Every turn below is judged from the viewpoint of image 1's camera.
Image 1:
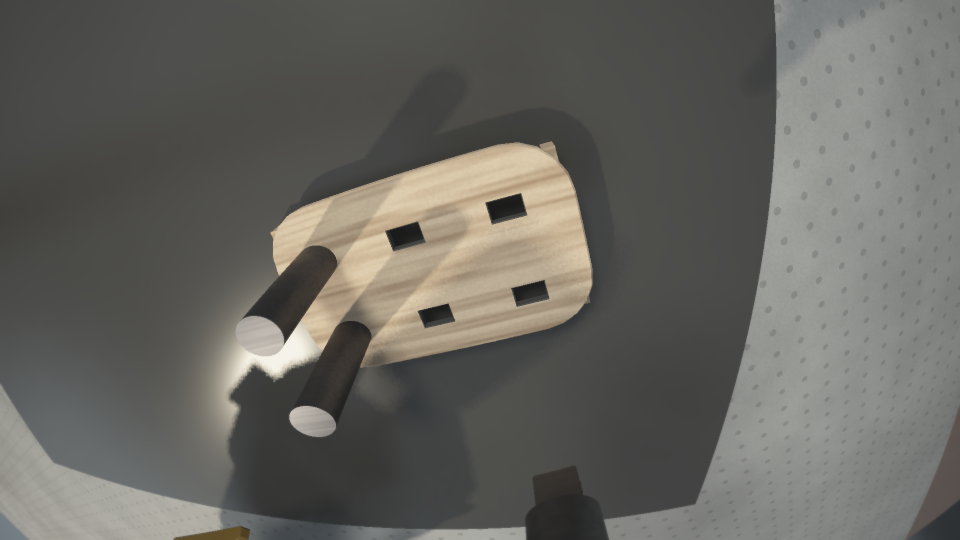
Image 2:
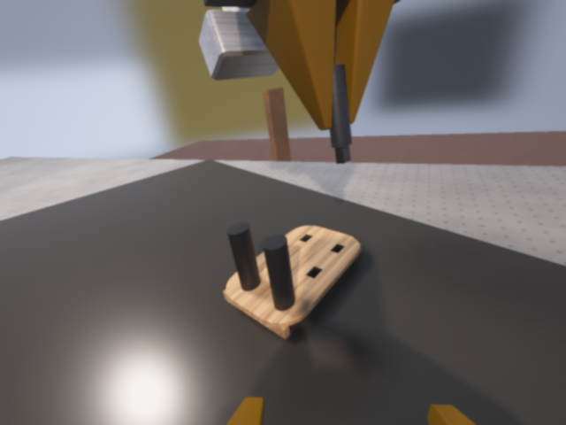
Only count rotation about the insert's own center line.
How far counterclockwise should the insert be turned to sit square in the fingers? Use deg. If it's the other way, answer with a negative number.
-20.0
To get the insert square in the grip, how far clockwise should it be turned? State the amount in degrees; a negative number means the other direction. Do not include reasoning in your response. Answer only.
20.0
